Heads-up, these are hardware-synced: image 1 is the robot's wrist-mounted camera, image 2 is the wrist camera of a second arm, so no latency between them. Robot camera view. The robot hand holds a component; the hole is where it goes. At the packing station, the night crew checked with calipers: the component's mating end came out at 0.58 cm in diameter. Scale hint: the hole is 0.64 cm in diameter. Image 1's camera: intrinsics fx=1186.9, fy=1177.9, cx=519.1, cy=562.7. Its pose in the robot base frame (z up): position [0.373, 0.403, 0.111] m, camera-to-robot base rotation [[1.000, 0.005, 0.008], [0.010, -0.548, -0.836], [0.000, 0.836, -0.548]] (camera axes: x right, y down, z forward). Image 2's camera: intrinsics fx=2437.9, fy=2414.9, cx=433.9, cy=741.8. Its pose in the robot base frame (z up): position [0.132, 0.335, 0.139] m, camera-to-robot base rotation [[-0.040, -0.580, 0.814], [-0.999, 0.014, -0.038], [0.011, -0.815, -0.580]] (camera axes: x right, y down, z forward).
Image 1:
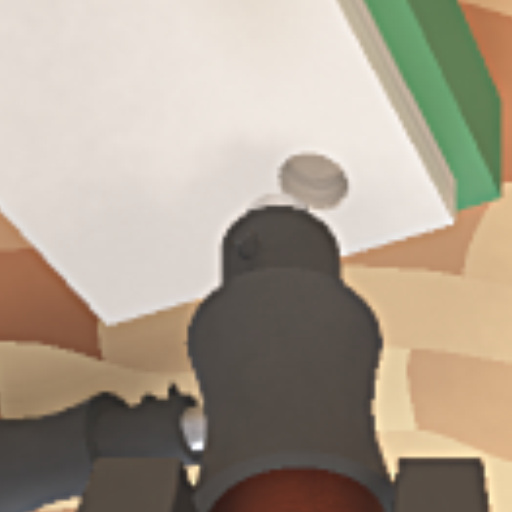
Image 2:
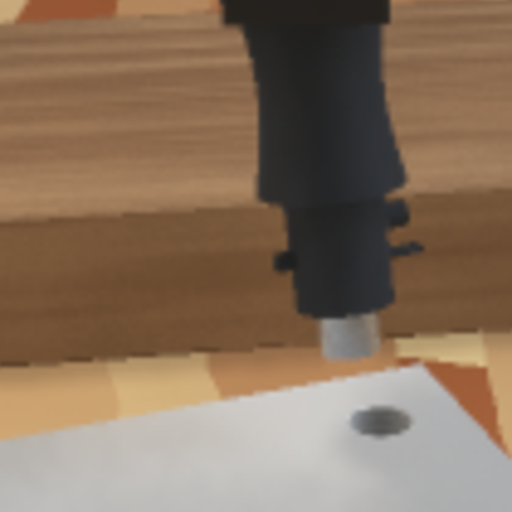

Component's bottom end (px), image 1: (278, 220)
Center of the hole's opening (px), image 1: (313, 182)
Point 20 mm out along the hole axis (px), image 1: (290, 340)
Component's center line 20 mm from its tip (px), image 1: (287, 374)
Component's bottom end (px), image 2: (351, 352)
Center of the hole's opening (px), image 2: (380, 420)
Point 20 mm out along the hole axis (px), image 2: (380, 240)
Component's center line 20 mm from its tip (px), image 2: (327, 153)
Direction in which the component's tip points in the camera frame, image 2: [0.10, 0.89, 0.44]
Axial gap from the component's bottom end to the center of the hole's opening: 9 mm
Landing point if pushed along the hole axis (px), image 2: (352, 429)
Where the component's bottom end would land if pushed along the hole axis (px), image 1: (289, 156)
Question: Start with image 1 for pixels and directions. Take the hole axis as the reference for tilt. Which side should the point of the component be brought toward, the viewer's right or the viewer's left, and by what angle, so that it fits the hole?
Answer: The viewer's right, 7°
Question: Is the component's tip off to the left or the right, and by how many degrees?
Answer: The left, 7°
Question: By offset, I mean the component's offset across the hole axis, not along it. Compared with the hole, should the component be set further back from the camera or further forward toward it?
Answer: Further back
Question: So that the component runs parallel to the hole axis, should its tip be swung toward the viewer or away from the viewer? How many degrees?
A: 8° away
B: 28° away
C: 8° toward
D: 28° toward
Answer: C
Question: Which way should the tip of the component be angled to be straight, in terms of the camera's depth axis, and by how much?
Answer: Toward the camera, 8°
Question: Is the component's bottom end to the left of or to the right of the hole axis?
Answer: Left
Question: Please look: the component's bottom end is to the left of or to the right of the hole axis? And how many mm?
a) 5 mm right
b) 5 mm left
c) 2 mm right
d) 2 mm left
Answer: d
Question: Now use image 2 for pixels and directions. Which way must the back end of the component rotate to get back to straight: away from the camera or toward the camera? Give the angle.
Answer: Toward the camera, 9°
